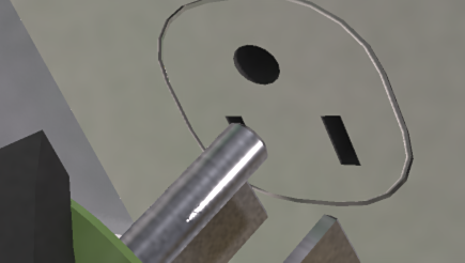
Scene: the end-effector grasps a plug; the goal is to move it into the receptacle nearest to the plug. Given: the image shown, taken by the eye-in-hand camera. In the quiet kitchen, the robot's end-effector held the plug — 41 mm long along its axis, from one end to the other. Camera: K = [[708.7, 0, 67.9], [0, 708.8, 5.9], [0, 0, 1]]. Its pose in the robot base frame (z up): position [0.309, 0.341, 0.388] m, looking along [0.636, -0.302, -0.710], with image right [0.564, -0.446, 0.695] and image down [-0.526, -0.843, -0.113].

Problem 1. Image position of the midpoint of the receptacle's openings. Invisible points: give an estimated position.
(274, 105)

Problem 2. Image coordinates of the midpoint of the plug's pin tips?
(275, 179)

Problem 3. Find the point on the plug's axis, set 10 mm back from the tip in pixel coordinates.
(211, 250)

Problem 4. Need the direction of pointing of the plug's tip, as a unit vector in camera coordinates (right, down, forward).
[0.72, -0.62, 0.31]

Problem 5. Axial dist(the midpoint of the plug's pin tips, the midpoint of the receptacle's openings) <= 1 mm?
no

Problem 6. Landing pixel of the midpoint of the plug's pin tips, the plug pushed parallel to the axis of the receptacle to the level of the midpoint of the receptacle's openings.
(317, 104)

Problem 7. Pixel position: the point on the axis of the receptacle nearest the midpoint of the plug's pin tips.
(230, 176)

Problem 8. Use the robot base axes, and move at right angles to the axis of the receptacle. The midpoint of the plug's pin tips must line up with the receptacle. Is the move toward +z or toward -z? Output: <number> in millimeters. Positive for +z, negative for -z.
-5.4

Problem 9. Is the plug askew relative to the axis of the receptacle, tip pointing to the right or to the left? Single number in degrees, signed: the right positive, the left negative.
11

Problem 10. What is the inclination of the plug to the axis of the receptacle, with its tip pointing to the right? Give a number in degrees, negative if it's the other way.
11

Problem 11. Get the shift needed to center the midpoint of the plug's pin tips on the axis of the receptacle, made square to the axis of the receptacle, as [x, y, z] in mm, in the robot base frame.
[0.0, 0.0, -5.4]

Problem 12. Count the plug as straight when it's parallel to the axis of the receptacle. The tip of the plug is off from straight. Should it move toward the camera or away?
away

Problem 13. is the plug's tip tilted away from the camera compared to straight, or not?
no

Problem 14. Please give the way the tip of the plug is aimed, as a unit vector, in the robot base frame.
[0.93, 0.11, 0.35]

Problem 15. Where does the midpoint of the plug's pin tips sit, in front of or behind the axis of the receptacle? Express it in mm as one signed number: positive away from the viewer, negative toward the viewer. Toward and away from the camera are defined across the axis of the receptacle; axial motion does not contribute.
-3.6

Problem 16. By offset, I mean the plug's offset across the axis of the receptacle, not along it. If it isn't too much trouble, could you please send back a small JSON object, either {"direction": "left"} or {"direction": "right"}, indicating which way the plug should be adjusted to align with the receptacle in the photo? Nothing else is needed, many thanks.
{"direction": "left"}

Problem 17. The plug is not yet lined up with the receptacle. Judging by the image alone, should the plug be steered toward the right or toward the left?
Toward the left
